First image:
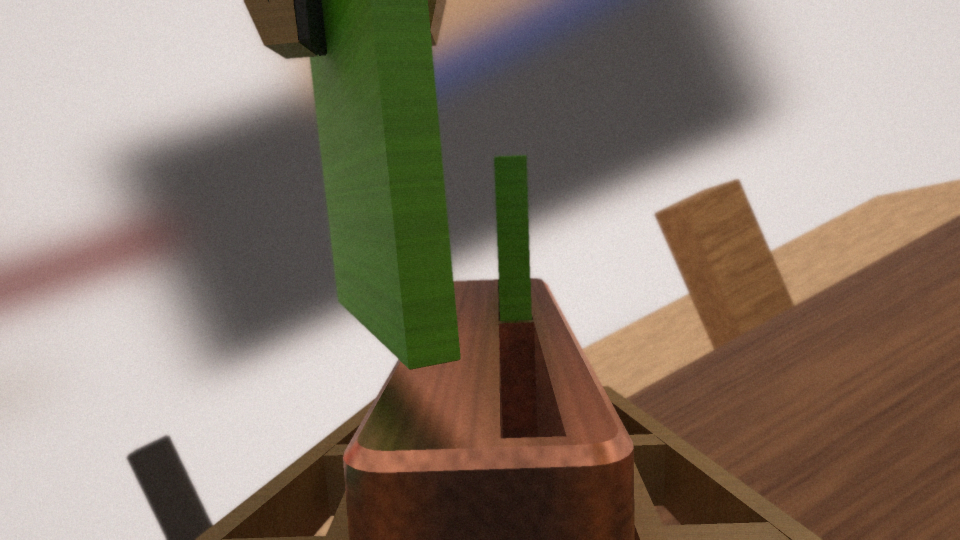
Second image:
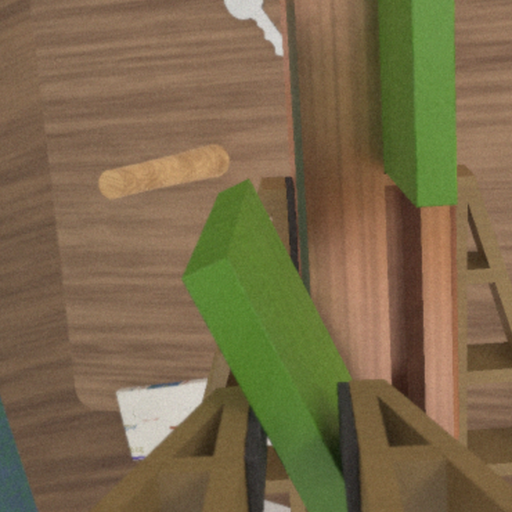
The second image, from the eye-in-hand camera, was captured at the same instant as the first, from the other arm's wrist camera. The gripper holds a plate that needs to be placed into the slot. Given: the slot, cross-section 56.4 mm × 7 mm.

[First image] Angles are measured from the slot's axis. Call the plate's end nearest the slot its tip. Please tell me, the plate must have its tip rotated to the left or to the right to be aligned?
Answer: To the left.
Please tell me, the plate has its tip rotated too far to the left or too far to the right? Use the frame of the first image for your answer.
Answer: Too far to the right.
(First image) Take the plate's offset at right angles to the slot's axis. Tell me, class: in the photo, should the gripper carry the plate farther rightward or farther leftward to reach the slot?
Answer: It should carry it farther rightward.
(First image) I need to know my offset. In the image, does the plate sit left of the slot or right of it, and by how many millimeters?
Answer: Left of it, 21.2 mm
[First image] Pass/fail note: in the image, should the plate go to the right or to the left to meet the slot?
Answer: To the right
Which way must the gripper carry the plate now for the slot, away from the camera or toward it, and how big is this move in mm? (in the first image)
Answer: Toward the camera, 7.3 mm.
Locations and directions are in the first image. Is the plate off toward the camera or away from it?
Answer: away
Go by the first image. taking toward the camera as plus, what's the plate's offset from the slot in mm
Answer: -7.3 mm
